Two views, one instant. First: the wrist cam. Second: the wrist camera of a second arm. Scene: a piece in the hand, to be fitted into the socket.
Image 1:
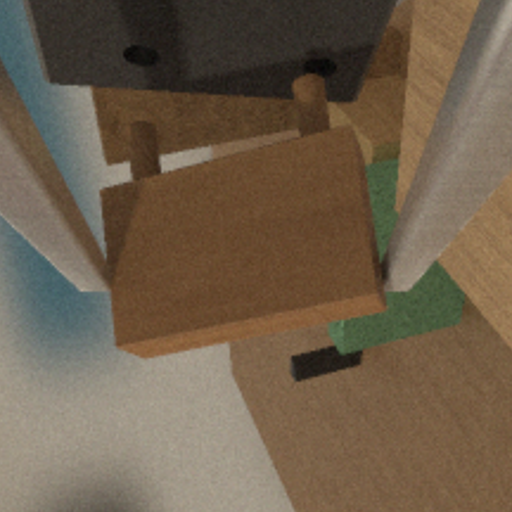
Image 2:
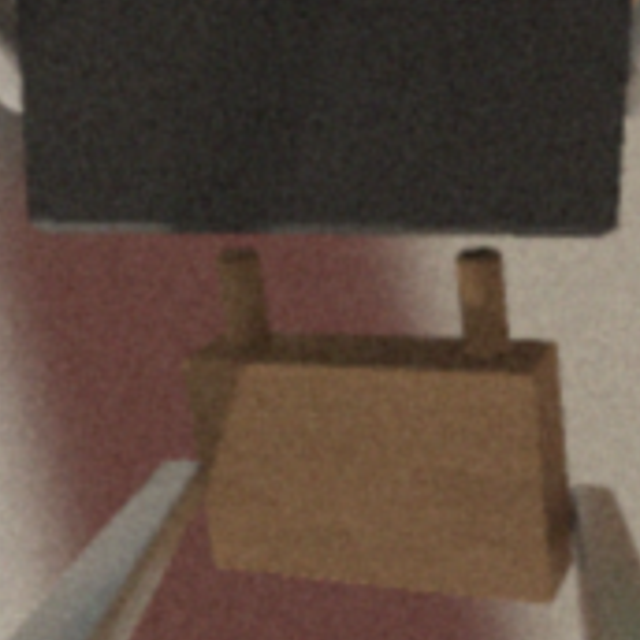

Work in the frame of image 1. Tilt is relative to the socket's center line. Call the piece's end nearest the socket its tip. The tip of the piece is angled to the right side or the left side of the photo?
It is angled to the left side.
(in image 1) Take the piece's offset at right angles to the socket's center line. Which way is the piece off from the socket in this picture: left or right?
left
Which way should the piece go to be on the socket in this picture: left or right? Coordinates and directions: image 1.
right
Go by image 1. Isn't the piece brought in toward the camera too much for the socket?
No
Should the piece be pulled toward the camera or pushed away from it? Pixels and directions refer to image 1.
pulled
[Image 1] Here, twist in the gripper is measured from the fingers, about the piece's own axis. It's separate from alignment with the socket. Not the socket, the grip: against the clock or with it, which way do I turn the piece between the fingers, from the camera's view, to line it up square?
with
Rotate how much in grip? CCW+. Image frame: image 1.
-16.7°
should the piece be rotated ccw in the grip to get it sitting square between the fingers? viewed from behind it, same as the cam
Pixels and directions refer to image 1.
no
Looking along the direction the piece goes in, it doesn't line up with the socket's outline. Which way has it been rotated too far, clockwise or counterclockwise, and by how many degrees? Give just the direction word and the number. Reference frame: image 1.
counterclockwise 23.3
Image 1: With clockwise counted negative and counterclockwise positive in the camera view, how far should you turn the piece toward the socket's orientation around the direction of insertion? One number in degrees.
-23.3°
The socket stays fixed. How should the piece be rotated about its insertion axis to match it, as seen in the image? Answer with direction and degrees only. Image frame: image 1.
clockwise 23.3 degrees
